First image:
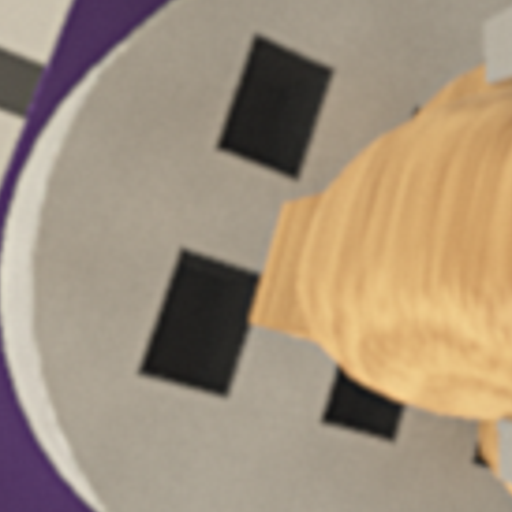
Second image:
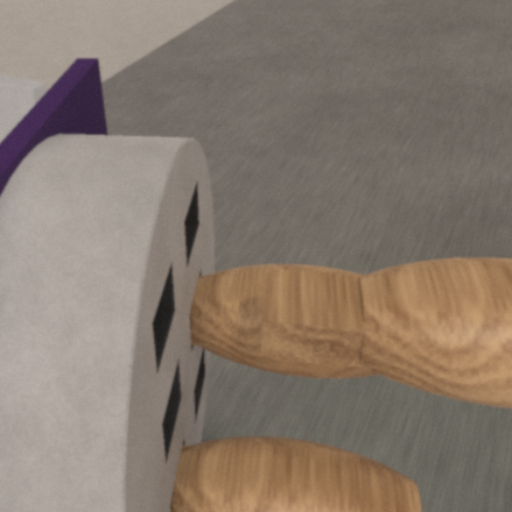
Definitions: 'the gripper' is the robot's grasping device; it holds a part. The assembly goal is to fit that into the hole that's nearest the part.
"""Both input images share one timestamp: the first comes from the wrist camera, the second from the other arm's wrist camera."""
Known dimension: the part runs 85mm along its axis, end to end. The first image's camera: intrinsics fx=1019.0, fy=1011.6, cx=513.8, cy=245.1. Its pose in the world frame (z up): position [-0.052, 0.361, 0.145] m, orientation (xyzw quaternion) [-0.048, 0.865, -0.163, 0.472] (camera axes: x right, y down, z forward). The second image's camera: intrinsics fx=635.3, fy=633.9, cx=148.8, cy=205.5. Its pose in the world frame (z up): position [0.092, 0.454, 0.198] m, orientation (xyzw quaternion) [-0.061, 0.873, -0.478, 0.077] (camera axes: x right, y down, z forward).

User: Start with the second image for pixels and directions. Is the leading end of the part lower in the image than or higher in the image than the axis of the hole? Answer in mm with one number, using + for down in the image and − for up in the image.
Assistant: -3.0

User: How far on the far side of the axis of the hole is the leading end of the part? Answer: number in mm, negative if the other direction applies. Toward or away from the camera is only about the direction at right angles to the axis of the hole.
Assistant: 10.6

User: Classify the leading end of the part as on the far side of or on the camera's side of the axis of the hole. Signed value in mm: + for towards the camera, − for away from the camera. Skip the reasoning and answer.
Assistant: -10.6

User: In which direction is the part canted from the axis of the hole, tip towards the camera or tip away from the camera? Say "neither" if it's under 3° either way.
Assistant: neither

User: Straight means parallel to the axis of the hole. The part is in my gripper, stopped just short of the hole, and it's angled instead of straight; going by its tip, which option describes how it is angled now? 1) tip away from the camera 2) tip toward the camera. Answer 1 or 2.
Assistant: 2

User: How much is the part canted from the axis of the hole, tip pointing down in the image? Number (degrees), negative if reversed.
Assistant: 1

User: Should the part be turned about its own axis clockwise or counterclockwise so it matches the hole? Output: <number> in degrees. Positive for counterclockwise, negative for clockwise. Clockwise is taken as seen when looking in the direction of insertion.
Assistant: -2

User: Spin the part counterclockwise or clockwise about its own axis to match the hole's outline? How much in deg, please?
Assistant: 2° clockwise
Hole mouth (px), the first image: [204, 323]
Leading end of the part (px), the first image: [297, 274]
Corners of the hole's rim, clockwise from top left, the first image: [182, 250], [264, 277], [226, 395], [140, 372]
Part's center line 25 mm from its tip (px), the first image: [371, 267]
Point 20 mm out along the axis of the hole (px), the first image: [243, 327]
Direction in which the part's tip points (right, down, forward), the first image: [-0.56, 0.06, 0.83]
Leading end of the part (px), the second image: [262, 312]
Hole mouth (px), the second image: [164, 316]
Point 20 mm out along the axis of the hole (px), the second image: [251, 324]
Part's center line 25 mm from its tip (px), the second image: [371, 320]
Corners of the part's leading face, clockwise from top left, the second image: [264, 274], [263, 305], [260, 351], [262, 319]
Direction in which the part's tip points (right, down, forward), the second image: [-0.98, -0.05, 0.19]
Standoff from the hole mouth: 21.8 mm
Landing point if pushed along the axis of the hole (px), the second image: [173, 304]
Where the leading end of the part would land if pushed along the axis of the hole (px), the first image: [251, 275]
